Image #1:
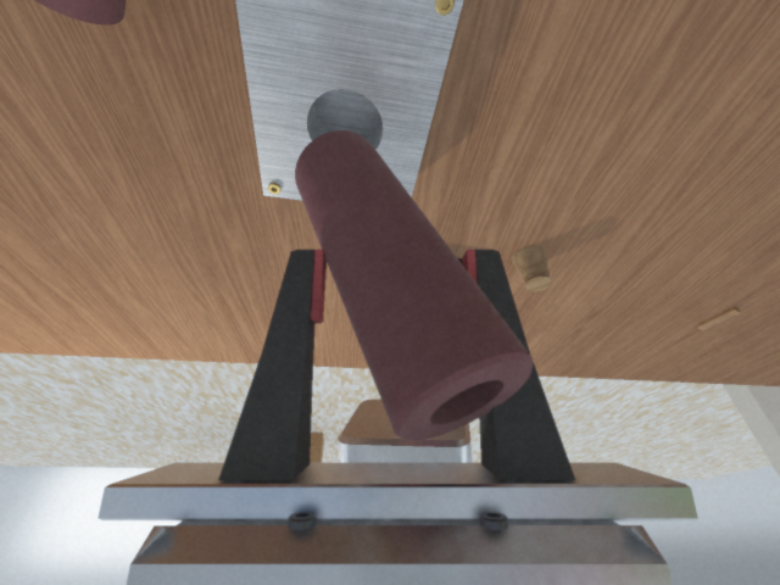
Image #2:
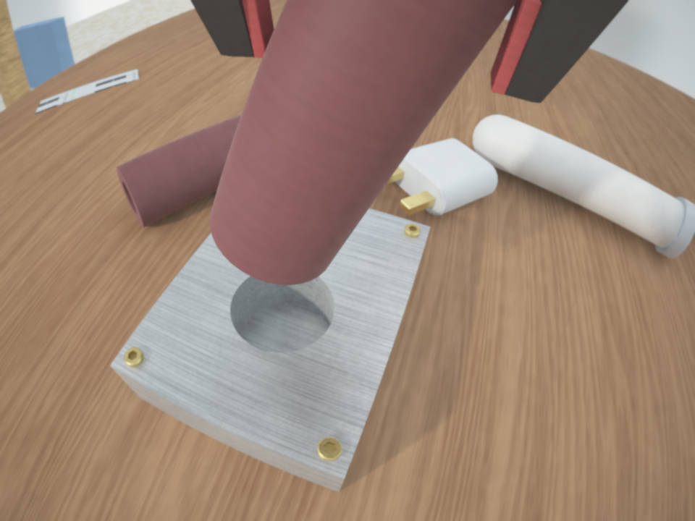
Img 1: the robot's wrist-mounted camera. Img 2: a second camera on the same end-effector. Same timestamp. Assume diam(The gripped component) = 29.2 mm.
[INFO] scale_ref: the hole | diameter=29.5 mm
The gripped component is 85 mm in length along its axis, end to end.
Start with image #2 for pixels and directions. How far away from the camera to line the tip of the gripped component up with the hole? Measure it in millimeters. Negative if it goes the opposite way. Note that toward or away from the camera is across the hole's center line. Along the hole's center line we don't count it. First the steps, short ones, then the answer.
Image #2: tip at (274, 229), hole at (282, 306)
Image #1: tip at (338, 173), hole at (345, 128)
Let g be the gap along the axis, d the offset away from image #2's camera, and s the offset to the right in image #2
s ≈ 0.0 mm
In image #2 it looks 16.9 mm out along the axis: 0.58 g + 0.82 d = 16.9
In image #1 it looks 14.1 mm out along the axis: 0.48 g - 0.72 d - 0.51 s = 14.1
Solving: g = 29.3 mm, d = -0.1 mm
Answer: 0.1

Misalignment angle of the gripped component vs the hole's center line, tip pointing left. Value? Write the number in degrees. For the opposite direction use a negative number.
21

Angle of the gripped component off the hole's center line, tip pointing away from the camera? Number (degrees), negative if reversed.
5

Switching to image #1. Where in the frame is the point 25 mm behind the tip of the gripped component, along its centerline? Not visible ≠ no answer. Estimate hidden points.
(362, 216)

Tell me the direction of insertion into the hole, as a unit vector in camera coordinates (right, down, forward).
[0.00, -0.79, 0.62]

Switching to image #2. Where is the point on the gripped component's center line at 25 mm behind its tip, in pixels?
(318, 141)

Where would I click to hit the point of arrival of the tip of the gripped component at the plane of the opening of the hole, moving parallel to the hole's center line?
(282, 306)

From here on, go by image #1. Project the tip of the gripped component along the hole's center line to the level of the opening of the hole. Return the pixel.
(345, 128)

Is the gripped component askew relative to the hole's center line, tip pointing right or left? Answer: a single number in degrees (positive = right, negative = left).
-20

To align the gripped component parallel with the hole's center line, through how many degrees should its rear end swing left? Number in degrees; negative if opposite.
20
